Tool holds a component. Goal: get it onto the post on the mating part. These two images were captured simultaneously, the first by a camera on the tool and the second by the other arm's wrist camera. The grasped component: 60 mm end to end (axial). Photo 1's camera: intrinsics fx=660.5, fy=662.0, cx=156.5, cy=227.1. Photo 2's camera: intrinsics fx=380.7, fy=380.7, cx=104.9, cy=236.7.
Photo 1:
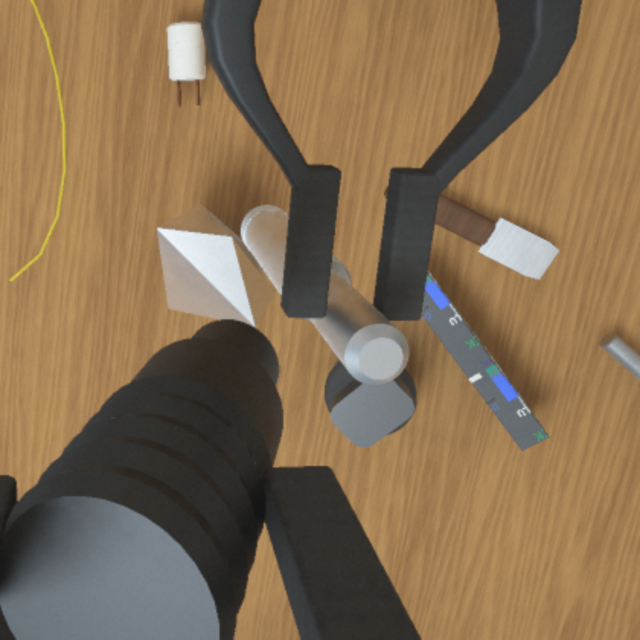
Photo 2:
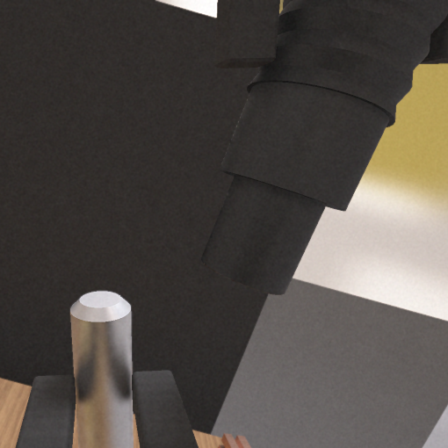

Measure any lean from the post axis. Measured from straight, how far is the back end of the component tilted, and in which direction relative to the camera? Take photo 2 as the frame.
4°, away from the camera
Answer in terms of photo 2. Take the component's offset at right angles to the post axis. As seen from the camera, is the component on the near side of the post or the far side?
far
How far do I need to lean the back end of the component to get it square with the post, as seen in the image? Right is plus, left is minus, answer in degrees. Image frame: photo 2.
-20°
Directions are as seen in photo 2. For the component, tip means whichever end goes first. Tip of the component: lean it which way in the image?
Right
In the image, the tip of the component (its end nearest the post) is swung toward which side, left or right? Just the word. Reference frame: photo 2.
left
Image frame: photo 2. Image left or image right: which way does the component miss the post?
Image right
